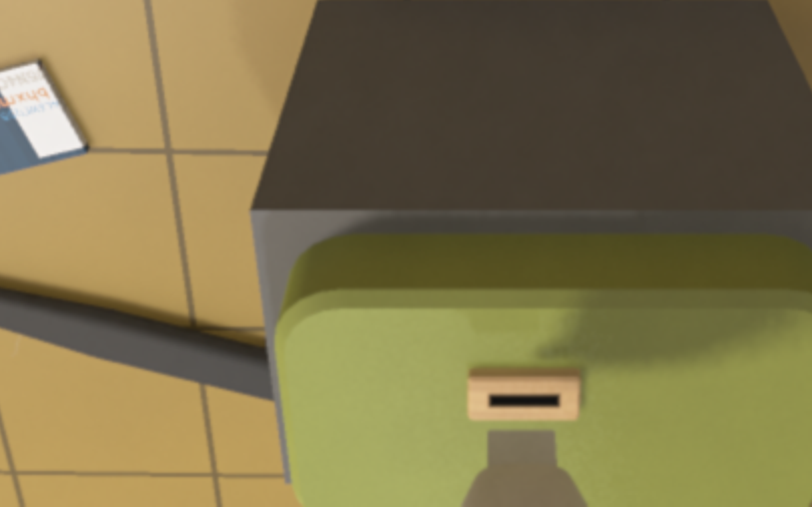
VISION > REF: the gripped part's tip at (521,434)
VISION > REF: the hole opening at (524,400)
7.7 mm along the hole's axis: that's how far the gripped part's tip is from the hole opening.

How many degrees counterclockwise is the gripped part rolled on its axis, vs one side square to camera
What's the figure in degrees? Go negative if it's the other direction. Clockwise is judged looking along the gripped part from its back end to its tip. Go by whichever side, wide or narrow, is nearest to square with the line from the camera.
-2
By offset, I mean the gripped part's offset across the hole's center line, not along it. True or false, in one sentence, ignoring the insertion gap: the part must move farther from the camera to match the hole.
True, it must move farther from the camera.
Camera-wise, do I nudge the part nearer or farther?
farther
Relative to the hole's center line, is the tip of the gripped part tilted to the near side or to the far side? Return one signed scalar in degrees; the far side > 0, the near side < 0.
0
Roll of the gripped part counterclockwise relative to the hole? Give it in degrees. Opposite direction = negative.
0
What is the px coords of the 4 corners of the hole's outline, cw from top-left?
(487,393), (560,393), (560,407), (487,407)
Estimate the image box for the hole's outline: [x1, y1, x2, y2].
[487, 393, 560, 407]
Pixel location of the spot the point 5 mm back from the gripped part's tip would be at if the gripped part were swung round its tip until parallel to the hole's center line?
(521,468)
